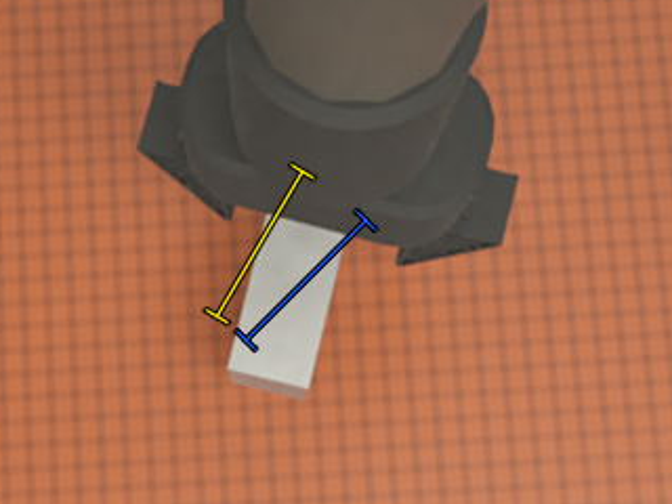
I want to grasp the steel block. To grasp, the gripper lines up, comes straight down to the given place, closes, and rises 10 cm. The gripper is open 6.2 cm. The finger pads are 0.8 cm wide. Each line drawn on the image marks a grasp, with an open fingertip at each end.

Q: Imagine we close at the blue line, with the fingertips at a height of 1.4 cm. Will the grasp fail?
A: Yes
